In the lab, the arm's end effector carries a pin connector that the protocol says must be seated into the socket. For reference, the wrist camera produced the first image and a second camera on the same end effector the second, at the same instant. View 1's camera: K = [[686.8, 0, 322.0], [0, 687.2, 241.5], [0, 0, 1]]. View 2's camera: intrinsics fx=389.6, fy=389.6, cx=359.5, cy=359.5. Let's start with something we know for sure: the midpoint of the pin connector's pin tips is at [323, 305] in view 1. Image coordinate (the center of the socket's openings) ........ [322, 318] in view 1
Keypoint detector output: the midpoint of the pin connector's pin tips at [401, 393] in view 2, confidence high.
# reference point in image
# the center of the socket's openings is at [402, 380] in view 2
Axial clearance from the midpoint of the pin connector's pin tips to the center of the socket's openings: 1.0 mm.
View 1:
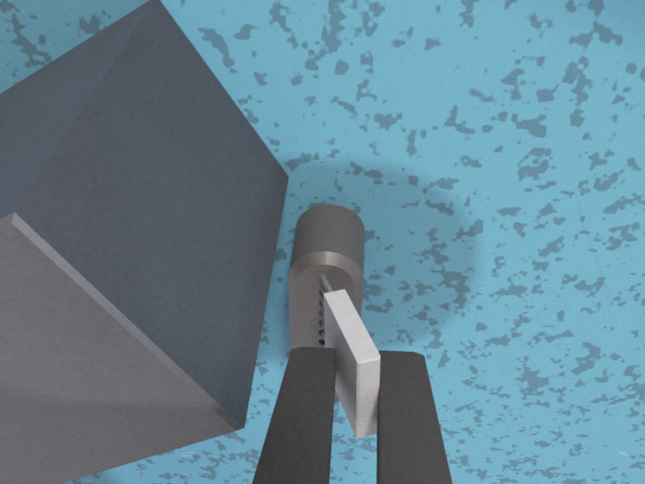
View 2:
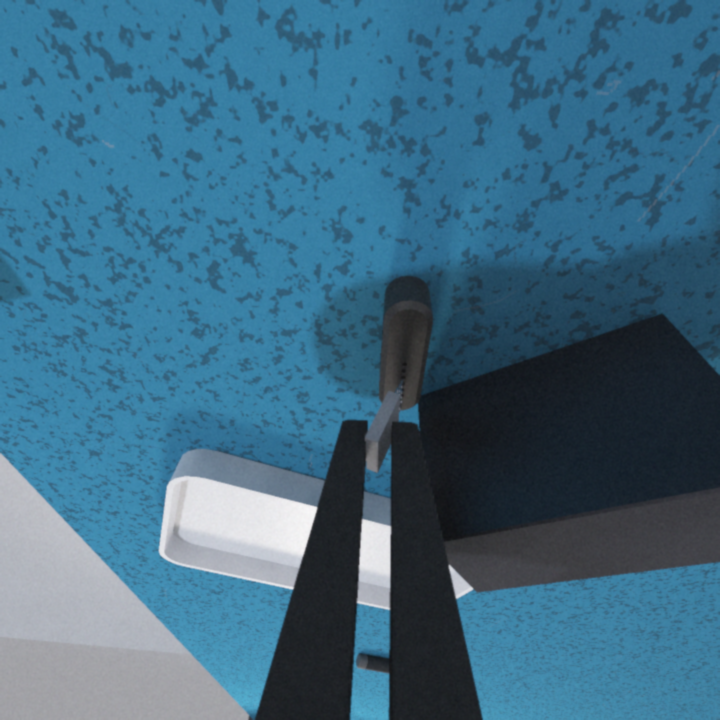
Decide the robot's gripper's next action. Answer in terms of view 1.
Tilt the pin connector's back end 20° left and 8° away from the camera, pivoting on its leading end. Shift the pin connector 0.0044 m away from the camera. Then guide it straight in.
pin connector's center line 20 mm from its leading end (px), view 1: [362, 386]
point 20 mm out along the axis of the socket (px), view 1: [314, 412]
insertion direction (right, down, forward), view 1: [0.07, -0.65, 0.76]
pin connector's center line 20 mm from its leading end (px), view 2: [375, 447]
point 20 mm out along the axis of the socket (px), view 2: [404, 435]
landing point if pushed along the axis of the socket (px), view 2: [401, 391]
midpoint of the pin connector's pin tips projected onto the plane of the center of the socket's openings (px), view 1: [323, 301]
